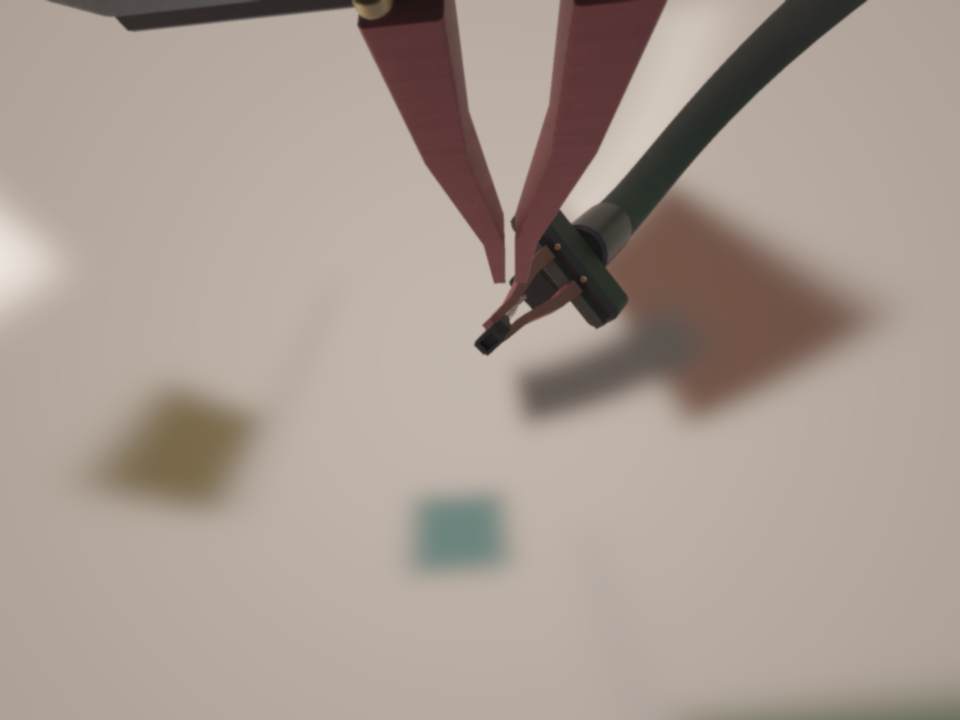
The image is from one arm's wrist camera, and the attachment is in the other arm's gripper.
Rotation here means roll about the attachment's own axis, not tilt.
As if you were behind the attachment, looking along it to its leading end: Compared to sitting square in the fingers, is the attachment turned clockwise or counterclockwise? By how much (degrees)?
Clockwise, 4 degrees
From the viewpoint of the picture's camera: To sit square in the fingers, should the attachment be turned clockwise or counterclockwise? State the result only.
Clockwise
